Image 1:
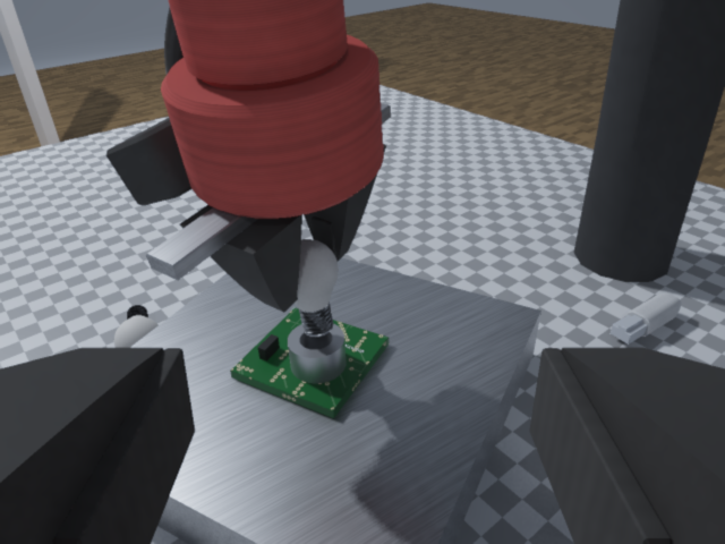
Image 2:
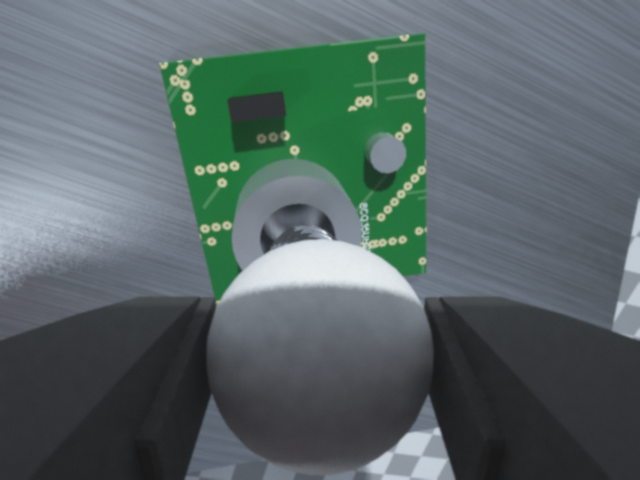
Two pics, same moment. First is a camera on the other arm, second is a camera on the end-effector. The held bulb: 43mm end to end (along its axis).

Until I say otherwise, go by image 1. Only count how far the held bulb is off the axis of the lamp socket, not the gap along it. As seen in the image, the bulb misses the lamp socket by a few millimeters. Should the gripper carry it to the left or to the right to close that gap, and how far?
To the left, 2 mm
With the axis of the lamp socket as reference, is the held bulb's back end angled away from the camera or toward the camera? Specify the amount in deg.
away, 2 degrees
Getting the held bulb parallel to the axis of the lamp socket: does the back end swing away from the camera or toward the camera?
toward
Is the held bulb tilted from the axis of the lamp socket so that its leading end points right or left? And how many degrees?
right, 5 degrees
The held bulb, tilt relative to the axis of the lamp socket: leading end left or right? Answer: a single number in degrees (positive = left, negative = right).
-5
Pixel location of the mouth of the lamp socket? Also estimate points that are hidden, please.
(316, 338)
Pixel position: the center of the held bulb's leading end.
(318, 327)
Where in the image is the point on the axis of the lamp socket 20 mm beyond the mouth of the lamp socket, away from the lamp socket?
(312, 302)
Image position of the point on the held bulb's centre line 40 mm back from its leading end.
(302, 249)
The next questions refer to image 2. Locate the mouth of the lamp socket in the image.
(298, 239)
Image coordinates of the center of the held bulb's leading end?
(305, 259)
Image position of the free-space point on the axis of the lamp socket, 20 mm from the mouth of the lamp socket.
(307, 289)
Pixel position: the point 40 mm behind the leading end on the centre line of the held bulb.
(329, 407)
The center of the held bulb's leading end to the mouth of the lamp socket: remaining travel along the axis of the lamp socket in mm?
6 mm
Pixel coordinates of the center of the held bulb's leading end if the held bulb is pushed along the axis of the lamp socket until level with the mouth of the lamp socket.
(302, 245)
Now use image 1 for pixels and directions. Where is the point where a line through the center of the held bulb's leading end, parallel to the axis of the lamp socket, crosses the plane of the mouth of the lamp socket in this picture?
(319, 338)
